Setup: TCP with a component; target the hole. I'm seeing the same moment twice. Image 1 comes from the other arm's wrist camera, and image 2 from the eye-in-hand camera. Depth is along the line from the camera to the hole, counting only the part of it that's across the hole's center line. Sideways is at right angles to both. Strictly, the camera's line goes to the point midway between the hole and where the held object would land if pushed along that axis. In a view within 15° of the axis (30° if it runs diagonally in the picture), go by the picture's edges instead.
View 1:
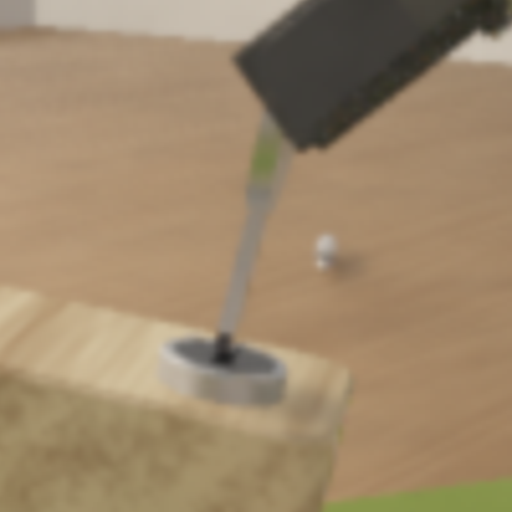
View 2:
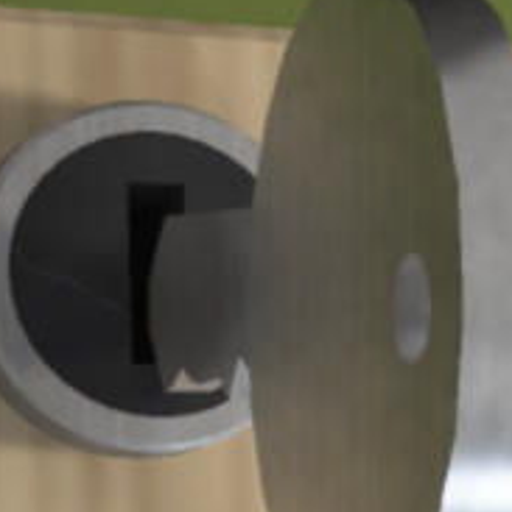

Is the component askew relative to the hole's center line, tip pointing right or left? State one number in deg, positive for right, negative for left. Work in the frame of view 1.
-3
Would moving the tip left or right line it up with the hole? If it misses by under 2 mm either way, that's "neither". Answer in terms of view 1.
neither
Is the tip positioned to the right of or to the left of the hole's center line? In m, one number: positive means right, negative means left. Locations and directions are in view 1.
0.000
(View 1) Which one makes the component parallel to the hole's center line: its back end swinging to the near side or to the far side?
Near side
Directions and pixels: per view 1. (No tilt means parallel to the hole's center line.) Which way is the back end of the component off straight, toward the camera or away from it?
Away from the camera, by 8°.
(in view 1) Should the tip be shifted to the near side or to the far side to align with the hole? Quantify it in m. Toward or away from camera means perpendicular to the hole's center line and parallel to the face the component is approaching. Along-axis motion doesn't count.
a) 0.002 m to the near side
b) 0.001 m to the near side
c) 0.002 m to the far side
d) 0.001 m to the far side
a
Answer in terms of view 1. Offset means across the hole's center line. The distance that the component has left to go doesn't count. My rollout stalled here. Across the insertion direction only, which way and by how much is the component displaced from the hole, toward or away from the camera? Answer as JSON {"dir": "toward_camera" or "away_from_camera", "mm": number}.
{"dir": "away_from_camera", "mm": 2}
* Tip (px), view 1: (223, 350)
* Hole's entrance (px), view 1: (225, 356)
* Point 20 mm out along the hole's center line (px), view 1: (254, 214)
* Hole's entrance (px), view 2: (158, 273)
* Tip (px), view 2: (172, 305)
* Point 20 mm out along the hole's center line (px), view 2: (287, 209)
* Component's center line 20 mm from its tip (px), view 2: (289, 306)
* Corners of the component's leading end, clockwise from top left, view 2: (150, 278), (195, 279), (195, 331), (149, 330)
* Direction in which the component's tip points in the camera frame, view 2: [-0.50, -0.03, 0.87]
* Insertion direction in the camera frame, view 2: [-0.52, 0.10, 0.84]
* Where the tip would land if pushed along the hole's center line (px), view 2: (170, 305)
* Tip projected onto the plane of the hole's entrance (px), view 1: (223, 352)
